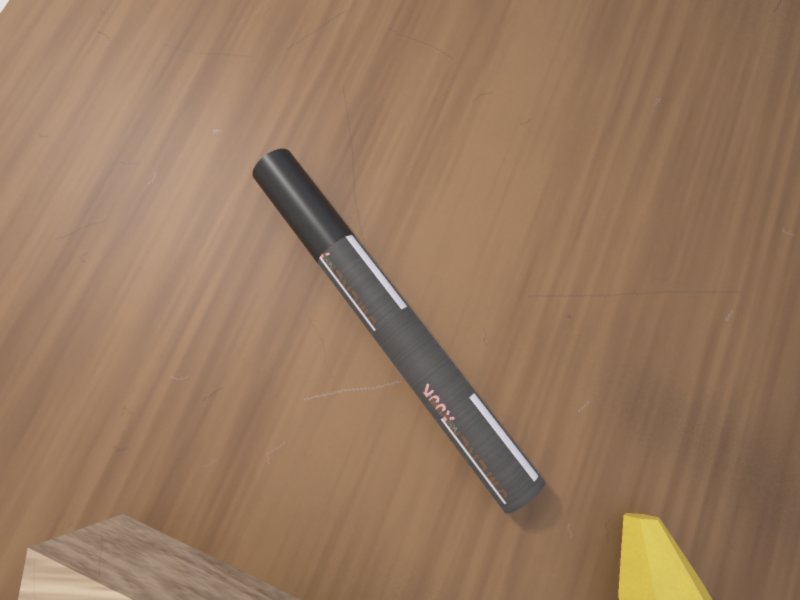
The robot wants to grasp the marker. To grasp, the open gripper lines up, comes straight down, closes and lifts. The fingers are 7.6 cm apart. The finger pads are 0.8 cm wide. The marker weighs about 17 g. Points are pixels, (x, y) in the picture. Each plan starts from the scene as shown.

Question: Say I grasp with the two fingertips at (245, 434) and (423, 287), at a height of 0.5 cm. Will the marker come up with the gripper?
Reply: Yes

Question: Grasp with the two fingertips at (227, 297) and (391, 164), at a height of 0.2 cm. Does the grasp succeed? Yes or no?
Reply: Yes

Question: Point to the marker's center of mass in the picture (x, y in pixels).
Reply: (388, 318)
